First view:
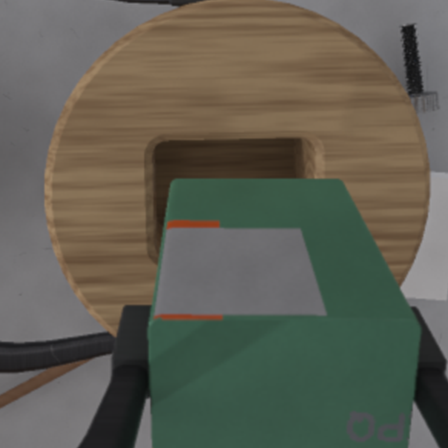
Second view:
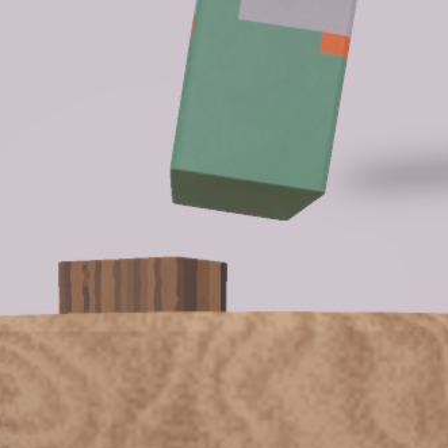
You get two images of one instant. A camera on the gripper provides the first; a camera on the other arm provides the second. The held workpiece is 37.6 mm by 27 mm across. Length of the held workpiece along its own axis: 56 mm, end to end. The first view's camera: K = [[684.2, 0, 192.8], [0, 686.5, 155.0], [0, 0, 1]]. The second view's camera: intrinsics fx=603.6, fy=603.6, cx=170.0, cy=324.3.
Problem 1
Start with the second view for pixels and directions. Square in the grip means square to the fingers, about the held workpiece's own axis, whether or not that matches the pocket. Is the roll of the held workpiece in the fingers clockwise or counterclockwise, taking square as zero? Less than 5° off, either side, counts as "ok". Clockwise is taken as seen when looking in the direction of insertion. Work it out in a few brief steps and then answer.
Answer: Across its leading end, its midline runs from [170, 189] to [304, 209]
Square in the fingers, that would run from [170, 189] to [304, 209]
So it's rolled about 0°
Answer: ok
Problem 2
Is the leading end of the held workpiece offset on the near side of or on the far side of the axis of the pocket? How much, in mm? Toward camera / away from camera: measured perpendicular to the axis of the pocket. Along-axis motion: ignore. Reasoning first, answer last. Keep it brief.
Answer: The second view: leading end at [237, 199], pocket at [226, 319]
The first view: leading end at [255, 235], pocket at [234, 200]
Let g be the gap along the axis, d the offset away from the second view's camera, and s the offset to the right in the second view
s ≈ 2.2 mm
In the second view it looks 24.1 mm out along the axis: 1.0 g - 0.02 d = 24.1
In the first view it looks 1.3 mm across the axis (right is positive): 0.88 d - 0.47 s = 1.3
Solving: g = 24.2 mm, d = 2.7 mm
Answer: 2.7 mm to the far side
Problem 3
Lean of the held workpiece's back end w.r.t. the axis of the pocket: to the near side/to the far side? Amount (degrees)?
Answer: 2° to the near side
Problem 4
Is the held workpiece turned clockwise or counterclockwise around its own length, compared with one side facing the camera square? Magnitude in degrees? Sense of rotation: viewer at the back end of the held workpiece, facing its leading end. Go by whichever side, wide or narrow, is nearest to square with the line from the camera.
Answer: 4° counterclockwise
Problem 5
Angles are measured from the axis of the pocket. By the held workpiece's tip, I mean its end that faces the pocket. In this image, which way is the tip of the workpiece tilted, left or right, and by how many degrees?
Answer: Left, 9 degrees
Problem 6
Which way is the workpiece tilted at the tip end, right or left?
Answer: Left
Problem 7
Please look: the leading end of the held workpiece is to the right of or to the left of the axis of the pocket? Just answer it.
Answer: Right
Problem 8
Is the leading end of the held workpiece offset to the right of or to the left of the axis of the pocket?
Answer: Right
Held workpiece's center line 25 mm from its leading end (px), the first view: [264, 292]
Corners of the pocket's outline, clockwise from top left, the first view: [151, 141], [316, 138], [315, 257], [154, 262]
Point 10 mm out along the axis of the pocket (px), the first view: [238, 210]
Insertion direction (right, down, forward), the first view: [-0.03, -0.16, 0.99]
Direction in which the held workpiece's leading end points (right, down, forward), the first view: [0.02, -0.31, 0.95]
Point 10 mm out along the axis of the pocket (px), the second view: [226, 268]
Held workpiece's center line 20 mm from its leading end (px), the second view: [253, 99]
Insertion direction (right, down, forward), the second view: [0.00, 1.00, -0.01]
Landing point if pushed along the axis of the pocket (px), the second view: [237, 320]
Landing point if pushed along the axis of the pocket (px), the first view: [244, 210]
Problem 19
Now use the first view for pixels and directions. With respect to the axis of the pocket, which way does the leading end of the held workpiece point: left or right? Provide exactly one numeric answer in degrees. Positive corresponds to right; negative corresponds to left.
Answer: 3
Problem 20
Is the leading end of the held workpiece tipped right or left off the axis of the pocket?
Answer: Right
